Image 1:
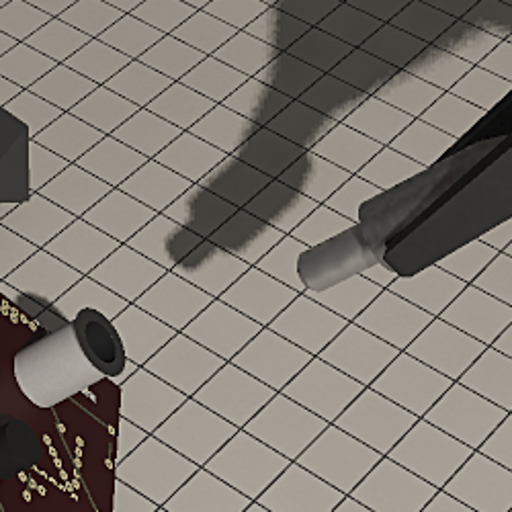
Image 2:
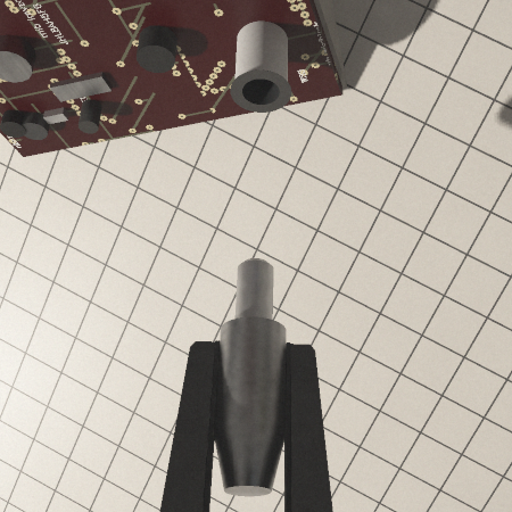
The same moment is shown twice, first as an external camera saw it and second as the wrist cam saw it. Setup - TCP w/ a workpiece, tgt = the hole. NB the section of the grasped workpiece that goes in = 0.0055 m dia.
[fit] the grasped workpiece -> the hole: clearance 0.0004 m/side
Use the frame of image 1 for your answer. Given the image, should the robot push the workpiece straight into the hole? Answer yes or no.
No. Shift the workpiece 0.005 m toward the top of the picture and 0.002 m toward the viewer. Then slide it straight in.
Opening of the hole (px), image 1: (100, 342)
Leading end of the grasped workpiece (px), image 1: (305, 275)
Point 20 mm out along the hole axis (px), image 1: (217, 276)
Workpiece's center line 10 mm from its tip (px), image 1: (373, 240)
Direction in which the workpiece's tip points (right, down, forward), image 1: [-0.74, 0.36, 0.57]
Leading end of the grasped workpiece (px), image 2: (255, 264)
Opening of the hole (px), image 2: (261, 91)
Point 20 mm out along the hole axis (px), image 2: (258, 189)
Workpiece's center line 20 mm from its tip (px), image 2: (251, 390)
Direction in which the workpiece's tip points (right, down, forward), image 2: [0.00, -0.86, 0.50]
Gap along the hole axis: 0.030 m
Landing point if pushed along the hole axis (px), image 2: (260, 114)
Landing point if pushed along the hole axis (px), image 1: (125, 372)
